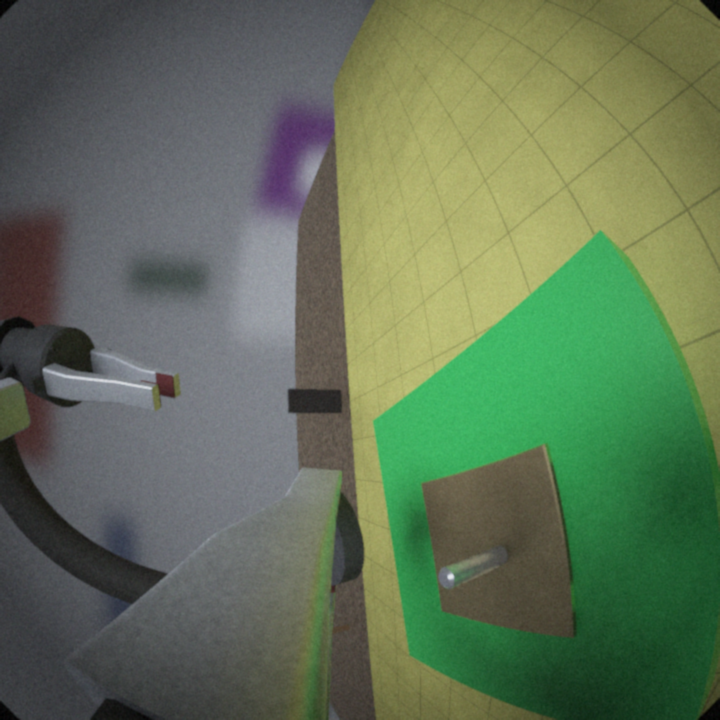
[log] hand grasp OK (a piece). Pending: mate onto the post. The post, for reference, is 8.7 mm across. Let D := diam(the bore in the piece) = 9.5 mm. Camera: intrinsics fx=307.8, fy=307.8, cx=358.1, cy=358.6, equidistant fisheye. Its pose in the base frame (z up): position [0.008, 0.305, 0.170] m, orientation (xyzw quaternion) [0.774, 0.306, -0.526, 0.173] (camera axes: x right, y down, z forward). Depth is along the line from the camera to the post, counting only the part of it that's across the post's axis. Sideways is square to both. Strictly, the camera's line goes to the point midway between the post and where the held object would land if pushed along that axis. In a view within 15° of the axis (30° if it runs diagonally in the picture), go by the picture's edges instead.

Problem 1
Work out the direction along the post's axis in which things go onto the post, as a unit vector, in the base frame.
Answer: [0.00, 0.00, -1.00]
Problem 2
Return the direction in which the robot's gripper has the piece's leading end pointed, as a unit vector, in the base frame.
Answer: [-0.11, -0.09, -0.99]
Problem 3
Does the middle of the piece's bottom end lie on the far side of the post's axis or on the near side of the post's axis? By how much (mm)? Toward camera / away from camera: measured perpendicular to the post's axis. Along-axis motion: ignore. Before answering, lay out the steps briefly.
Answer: Leading end at (337, 533), post at (443, 579)
Gap along the axis ≈ 27.2 mm
Pushed straight on, it lands at (397, 523)
Its miss has a component of 29.1 px to the far side
Scale that way ≈ 1.3 px/mm
Offset = 29.1 / 1.3 = 22.4 mm
So: Far side, 22.4 mm
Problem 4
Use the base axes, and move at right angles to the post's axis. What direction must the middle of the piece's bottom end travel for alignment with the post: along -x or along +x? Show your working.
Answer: Move toward the bottom of the picture ≈ 27.7 mm, along [0.99, -0.16, 0.00]
Move to the far side ≈ -22.3 mm, along [-0.16, -0.99, 0.00]
x: 27.7 × 0.99 + -22.3 × -0.16 = 31.0 mm
So: +x
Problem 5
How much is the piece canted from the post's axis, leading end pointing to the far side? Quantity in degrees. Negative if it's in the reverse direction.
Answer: 6
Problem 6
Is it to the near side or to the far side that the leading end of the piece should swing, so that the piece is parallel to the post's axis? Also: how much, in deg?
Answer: Near side, 6°
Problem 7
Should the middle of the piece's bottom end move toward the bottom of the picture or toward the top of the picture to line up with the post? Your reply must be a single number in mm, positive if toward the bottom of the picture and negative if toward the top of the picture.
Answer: 27.7
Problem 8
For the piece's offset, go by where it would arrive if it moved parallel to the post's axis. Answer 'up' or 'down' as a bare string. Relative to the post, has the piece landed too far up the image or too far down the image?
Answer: up
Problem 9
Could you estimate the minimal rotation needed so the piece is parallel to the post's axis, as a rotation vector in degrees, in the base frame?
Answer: [5, -6, 0]
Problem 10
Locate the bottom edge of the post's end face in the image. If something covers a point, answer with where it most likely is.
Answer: (445, 586)
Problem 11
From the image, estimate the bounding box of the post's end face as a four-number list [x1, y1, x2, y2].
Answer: [438, 571, 449, 586]
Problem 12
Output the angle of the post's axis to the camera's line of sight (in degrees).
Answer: 57°
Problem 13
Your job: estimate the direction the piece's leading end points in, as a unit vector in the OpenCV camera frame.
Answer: [0.85, 0.05, 0.52]
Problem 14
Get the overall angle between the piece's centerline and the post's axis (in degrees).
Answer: 8°
